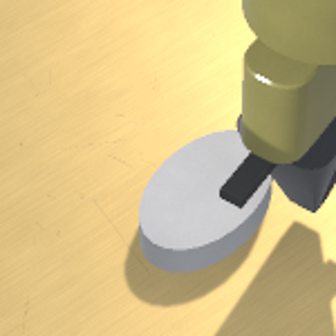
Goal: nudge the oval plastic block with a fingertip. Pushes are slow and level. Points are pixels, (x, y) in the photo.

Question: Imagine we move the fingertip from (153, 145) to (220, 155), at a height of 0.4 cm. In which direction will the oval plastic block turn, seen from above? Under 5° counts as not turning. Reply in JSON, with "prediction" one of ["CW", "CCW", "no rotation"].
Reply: {"prediction": "CW"}
